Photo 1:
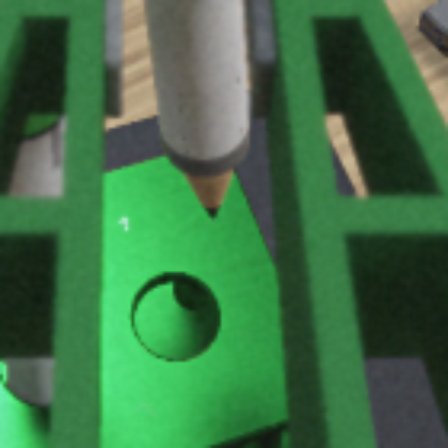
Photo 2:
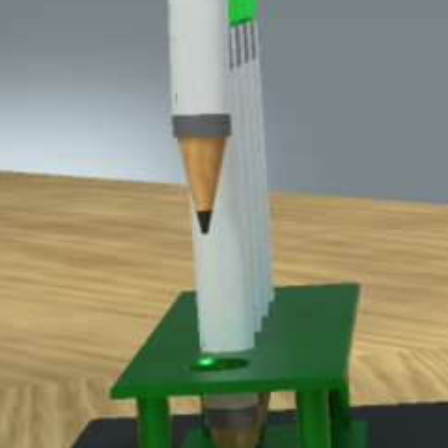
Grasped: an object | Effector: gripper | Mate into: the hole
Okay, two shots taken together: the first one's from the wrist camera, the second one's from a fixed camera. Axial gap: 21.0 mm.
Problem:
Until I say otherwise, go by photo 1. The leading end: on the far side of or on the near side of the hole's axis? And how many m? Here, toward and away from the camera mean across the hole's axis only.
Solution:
0.001 m to the far side
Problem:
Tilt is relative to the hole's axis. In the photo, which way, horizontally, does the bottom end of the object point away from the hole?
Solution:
Right
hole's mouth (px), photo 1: [175, 315]
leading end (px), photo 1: [212, 214]
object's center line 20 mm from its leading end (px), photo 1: [202, 108]
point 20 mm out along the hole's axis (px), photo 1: [179, 227]
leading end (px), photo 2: [204, 234]
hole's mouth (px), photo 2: [218, 364]
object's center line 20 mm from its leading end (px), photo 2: [201, 102]
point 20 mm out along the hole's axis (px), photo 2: [209, 238]
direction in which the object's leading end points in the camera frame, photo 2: [0.02, 1.00, 0.10]
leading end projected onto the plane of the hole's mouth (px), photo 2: [214, 369]
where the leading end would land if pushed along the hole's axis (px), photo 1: [205, 308]
